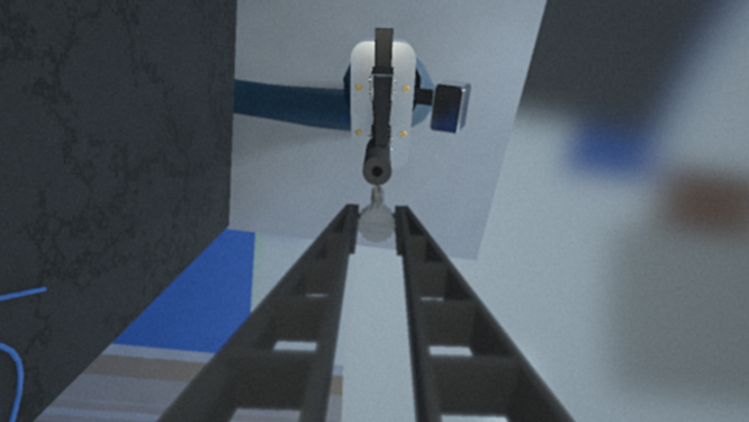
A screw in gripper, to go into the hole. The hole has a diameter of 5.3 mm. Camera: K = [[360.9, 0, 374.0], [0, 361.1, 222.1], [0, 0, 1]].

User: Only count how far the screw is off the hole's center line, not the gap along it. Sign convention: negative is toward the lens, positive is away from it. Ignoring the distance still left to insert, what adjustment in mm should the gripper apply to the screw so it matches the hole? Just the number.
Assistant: 1
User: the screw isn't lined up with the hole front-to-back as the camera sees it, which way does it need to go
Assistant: back, away from the camera
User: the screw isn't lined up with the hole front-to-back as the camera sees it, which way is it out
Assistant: forward, toward the camera
